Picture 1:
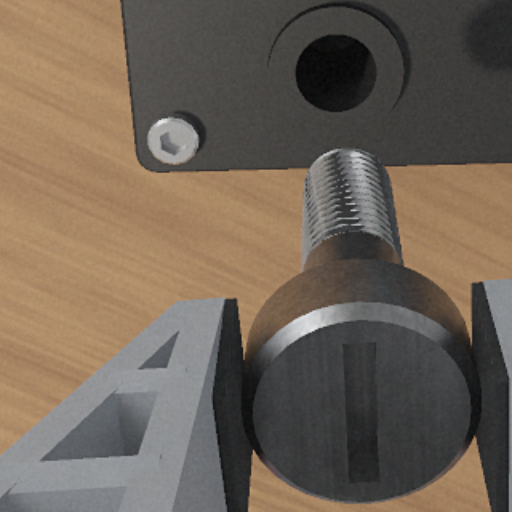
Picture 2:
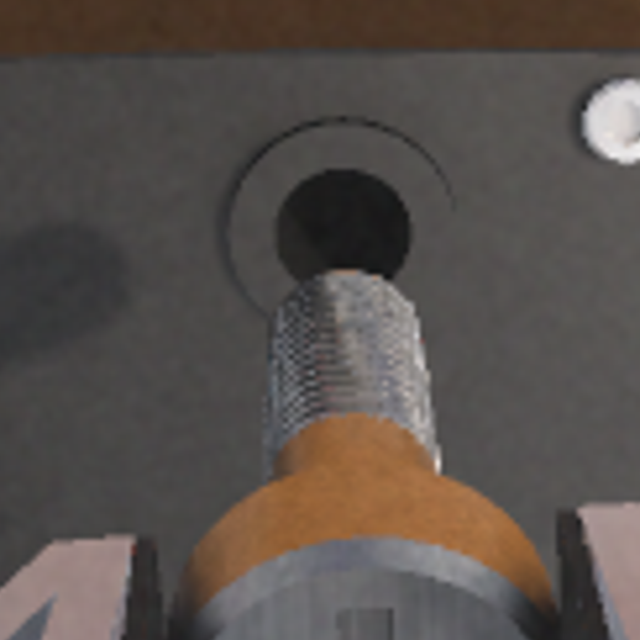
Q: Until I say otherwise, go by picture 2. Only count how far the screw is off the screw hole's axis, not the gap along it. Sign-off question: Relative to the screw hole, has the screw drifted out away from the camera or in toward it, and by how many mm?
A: In toward the camera, 2.9 mm
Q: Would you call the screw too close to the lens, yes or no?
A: Yes
